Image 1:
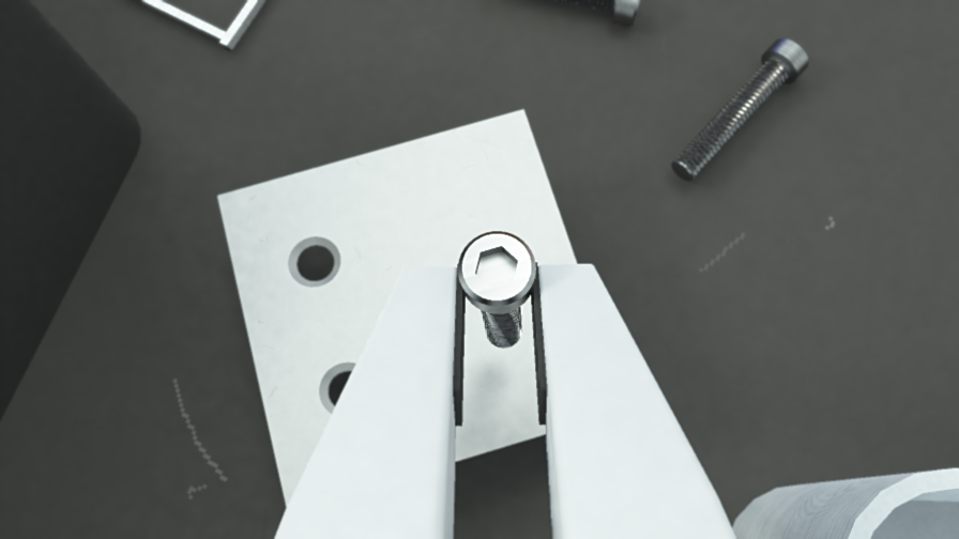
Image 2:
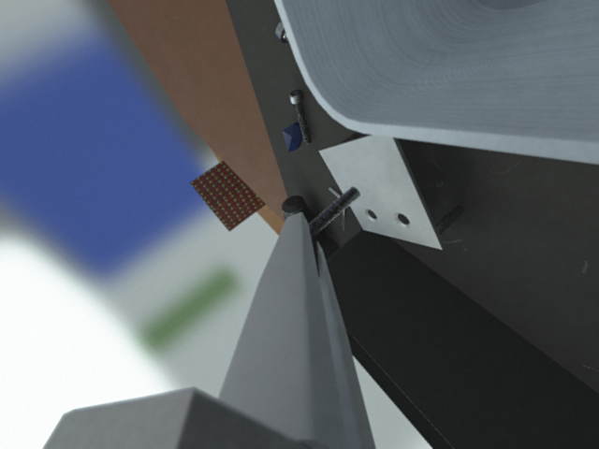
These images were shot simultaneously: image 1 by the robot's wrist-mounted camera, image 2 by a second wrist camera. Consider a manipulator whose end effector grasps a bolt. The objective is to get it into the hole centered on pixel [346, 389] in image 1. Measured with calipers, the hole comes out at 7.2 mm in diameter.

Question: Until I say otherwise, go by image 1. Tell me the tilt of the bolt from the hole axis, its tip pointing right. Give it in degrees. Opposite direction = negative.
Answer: +1
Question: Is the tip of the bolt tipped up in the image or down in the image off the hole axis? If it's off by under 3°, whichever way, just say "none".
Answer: none
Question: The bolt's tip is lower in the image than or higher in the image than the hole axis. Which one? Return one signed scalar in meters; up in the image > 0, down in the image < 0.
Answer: +0.0071
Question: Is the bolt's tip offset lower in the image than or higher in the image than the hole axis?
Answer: higher
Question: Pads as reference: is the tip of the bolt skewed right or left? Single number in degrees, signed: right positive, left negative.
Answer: +1
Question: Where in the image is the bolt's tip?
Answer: (503, 331)
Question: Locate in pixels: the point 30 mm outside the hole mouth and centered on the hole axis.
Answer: (309, 359)
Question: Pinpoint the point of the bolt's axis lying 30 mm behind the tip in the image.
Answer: (498, 285)
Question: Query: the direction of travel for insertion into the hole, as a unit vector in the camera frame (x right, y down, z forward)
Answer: [0.03, 0.28, 0.96]
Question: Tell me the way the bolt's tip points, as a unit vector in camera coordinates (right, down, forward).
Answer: [0.05, 0.27, 0.96]
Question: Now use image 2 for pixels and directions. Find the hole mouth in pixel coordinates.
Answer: (402, 220)
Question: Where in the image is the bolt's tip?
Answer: (355, 191)
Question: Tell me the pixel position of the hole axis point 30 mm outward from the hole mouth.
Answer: (360, 257)
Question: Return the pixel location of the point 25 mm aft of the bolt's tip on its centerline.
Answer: (315, 226)
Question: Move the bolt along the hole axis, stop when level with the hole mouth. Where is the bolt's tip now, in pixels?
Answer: (379, 171)
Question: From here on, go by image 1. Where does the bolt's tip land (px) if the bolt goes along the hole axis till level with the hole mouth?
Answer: (503, 349)
